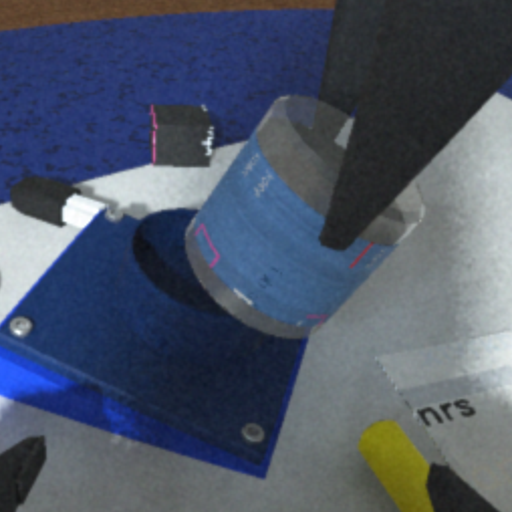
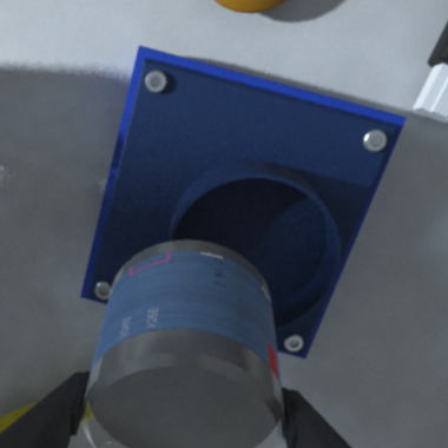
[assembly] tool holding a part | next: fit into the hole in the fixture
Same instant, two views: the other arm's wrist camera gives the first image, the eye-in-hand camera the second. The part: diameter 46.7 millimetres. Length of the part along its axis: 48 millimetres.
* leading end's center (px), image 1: (254, 277)
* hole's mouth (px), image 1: (210, 258)
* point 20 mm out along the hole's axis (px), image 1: (230, 206)
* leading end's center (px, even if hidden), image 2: (189, 303)
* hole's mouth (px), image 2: (251, 258)
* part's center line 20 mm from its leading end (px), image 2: (186, 350)
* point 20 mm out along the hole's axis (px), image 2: (256, 284)
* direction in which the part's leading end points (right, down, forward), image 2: [0.11, -0.56, 0.82]
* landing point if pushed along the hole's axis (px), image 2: (190, 288)
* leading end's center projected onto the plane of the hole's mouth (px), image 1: (242, 305)

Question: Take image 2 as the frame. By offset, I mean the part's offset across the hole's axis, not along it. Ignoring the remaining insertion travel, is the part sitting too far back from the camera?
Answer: Yes.

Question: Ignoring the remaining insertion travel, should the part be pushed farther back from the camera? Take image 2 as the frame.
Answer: No.

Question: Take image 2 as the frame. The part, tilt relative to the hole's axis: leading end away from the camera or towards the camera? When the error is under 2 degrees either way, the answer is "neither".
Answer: towards

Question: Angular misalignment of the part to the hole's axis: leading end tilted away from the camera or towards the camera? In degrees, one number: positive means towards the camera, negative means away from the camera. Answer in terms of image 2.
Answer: 13

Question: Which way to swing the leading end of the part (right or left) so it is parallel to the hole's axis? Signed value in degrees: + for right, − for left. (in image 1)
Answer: 13

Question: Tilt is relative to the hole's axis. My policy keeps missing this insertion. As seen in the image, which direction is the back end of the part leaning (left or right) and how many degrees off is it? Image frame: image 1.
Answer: Right, 13 degrees
